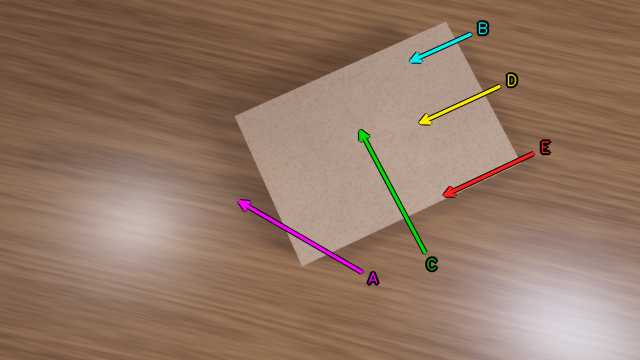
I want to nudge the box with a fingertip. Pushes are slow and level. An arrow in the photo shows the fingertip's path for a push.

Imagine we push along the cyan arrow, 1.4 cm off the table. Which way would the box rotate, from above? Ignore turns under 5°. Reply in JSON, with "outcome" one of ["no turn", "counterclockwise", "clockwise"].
{"outcome": "counterclockwise"}
